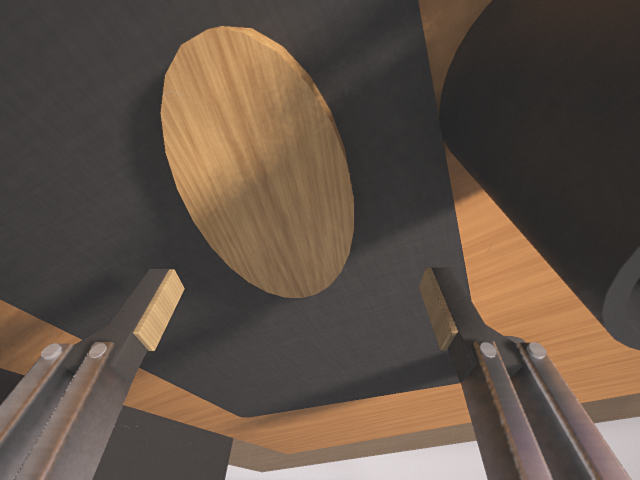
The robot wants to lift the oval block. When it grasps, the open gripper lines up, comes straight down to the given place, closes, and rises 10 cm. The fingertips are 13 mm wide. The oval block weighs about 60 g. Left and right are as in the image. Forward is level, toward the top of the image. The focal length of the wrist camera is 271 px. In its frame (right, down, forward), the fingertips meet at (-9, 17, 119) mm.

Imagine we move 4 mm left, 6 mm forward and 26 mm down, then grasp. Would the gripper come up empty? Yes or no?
No

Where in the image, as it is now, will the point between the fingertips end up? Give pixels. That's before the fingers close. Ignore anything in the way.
(294, 229)
